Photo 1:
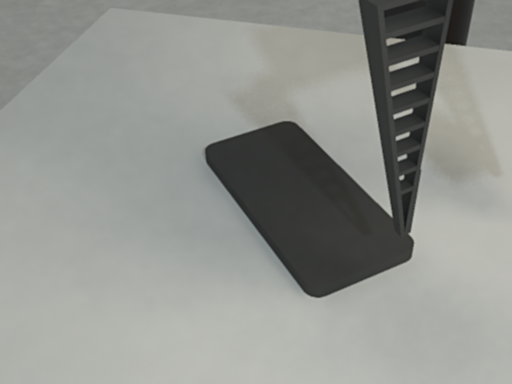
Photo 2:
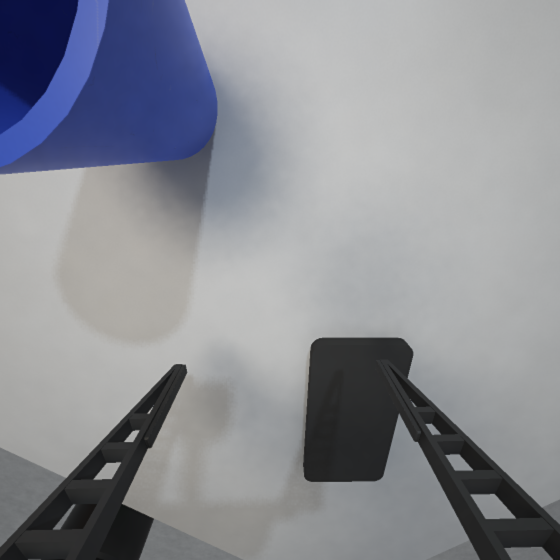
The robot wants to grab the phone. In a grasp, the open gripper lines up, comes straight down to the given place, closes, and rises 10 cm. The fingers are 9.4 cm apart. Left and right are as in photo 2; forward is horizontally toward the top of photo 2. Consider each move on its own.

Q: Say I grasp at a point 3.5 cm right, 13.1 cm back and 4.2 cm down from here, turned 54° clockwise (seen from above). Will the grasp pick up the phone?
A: No

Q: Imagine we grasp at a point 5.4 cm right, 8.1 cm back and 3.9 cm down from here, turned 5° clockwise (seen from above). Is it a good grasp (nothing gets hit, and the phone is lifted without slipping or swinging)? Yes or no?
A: Yes

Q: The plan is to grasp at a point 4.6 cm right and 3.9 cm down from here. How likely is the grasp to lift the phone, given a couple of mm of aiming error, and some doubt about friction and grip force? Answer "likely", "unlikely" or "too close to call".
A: unlikely

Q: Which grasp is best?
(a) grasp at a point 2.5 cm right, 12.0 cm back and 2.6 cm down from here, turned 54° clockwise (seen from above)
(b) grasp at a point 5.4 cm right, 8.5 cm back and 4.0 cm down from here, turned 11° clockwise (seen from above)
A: (b)

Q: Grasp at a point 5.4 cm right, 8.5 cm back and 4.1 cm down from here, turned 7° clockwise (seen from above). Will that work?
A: Yes
